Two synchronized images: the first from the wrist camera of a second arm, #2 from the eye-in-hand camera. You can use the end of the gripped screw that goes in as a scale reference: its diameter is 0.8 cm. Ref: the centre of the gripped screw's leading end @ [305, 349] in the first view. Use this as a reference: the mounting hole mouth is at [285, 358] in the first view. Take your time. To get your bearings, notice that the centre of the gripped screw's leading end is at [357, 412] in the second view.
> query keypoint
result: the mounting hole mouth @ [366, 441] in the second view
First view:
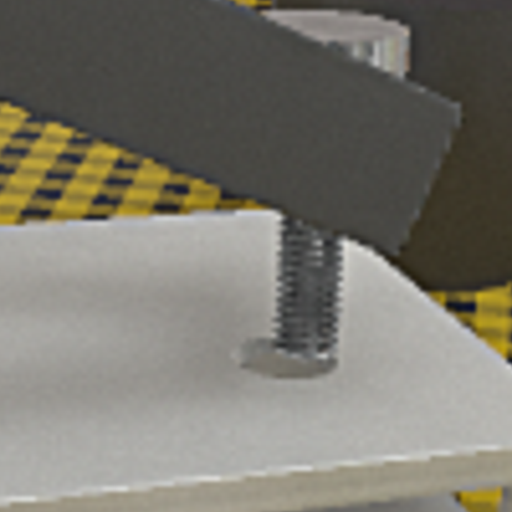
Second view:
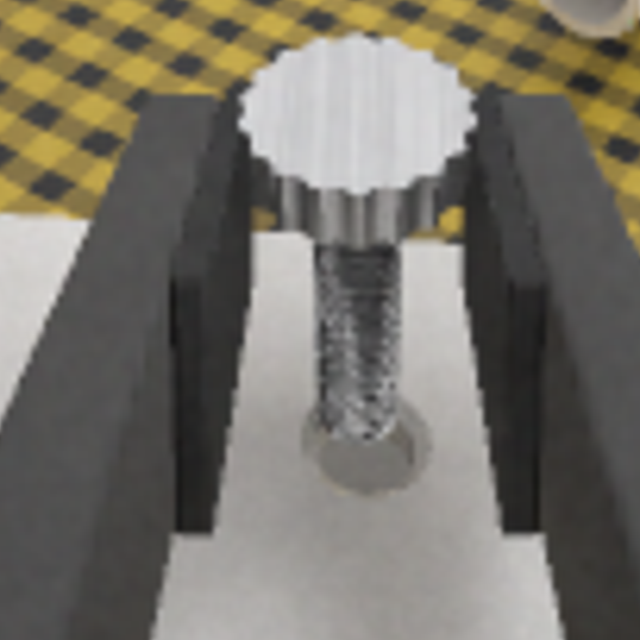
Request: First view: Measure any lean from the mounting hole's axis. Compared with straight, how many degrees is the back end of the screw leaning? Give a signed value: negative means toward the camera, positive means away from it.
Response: +3.4°

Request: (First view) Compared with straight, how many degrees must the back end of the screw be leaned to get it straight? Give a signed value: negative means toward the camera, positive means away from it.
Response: -3.4°

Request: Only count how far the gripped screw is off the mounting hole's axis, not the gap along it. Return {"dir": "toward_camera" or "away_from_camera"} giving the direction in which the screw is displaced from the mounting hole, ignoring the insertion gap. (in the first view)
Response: {"dir": "away_from_camera"}

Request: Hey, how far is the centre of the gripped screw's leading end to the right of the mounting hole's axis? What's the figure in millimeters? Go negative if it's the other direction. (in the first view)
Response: 2.2

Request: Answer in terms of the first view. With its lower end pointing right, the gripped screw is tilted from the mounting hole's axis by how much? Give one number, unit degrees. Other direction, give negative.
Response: 1.8

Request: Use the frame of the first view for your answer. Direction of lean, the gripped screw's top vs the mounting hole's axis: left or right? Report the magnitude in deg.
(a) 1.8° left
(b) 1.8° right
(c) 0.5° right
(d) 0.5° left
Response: a
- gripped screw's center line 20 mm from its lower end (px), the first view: [314, 186]
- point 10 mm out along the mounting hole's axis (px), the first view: [292, 278]
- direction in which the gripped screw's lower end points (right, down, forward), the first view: [-0.05, 0.94, 0.34]
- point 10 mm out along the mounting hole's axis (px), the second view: [374, 372]
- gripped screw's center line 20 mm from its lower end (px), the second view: [357, 268]
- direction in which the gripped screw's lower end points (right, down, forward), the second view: [0.00, 0.81, 0.59]
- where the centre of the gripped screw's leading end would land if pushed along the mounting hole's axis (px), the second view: [357, 415]
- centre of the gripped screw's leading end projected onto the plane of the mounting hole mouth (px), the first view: [304, 352]
